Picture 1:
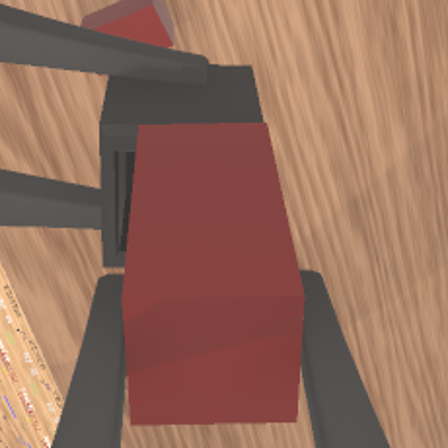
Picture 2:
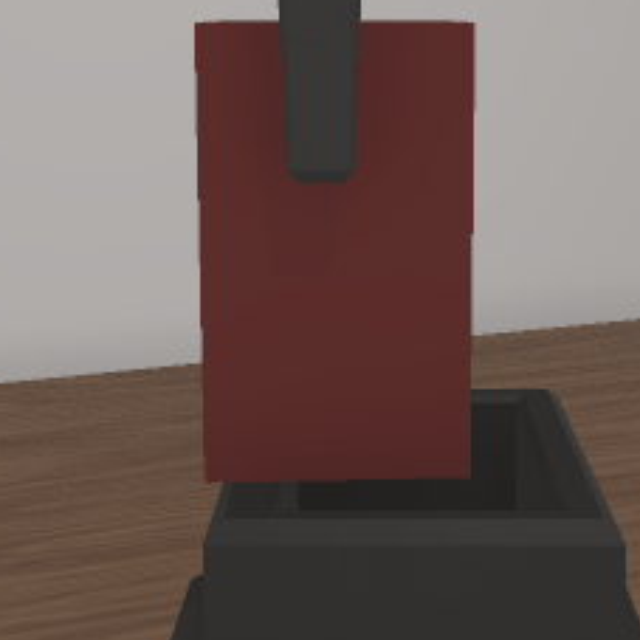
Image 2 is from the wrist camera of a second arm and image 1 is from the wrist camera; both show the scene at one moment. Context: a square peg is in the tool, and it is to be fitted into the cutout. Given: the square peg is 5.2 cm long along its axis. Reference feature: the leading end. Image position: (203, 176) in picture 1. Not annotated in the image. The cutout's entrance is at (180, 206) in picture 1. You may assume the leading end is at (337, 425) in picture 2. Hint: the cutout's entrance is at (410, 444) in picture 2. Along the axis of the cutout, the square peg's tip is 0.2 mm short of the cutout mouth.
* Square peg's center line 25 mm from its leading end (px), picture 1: (207, 250)
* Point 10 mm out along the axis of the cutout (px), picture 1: (180, 234)
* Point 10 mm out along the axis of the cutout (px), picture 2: (410, 366)
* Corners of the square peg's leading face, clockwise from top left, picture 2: (231, 383), (441, 379), (470, 477), (204, 483)
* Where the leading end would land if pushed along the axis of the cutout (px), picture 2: (337, 426)
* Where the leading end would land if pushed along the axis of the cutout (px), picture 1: (203, 176)

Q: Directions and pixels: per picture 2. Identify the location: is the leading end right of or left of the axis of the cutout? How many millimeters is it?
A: 9 mm left

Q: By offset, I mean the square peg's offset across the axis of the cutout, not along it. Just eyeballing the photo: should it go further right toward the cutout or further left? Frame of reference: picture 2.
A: It should go further right.

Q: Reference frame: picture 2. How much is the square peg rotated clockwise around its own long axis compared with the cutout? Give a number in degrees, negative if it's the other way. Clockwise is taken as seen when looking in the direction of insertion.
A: -3

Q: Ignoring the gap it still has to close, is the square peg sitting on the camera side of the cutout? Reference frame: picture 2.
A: No

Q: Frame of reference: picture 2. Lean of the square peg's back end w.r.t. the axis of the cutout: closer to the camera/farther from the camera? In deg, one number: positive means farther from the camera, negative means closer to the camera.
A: 0
